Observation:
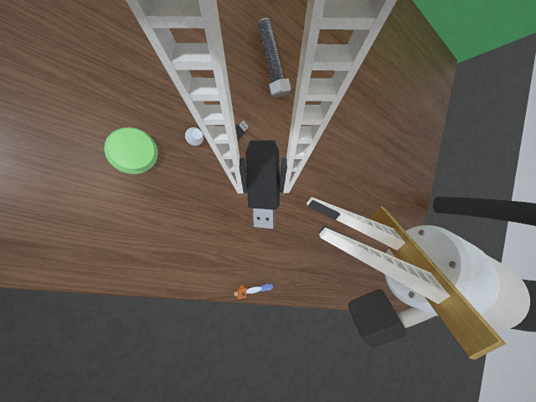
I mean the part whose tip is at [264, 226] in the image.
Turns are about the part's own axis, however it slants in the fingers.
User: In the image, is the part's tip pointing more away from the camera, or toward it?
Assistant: Away
